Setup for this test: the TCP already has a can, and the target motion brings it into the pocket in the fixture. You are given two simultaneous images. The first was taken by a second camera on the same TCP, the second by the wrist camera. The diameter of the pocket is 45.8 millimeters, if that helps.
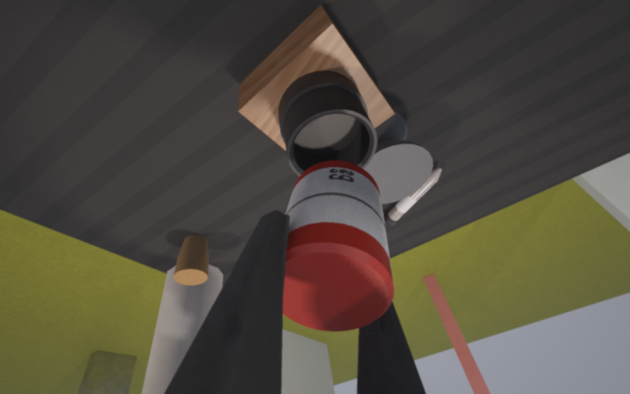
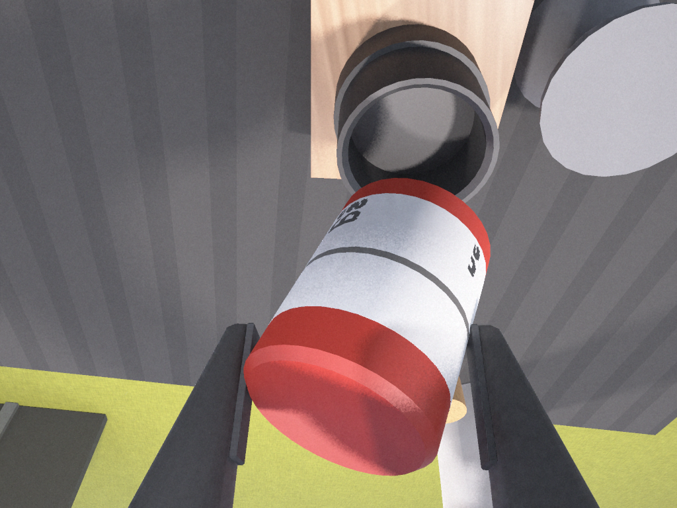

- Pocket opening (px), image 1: (332, 150)
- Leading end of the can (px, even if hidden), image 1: (336, 197)
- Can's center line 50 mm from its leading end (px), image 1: (329, 274)
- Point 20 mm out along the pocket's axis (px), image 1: (339, 173)
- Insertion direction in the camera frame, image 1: [-0.15, -0.72, 0.67]
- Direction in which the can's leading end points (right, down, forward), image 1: [0.11, -0.54, 0.84]
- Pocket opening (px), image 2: (416, 156)
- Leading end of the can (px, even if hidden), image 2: (413, 238)
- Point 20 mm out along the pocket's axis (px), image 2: (422, 191)
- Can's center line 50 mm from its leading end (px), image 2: (348, 384)
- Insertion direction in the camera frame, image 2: [0.03, -0.67, 0.74]
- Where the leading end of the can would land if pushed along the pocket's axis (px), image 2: (404, 167)
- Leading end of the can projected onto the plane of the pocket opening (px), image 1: (323, 151)
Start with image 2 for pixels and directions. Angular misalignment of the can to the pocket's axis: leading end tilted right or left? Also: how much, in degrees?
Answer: Right, 20 degrees
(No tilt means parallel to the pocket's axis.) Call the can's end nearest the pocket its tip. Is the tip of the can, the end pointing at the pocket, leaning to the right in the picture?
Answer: Yes
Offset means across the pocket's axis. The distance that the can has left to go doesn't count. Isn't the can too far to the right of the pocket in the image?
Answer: No
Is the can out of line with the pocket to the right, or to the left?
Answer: left
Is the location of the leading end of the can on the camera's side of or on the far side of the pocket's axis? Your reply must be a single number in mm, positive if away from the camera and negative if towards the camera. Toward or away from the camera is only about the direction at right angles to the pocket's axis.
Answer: 3
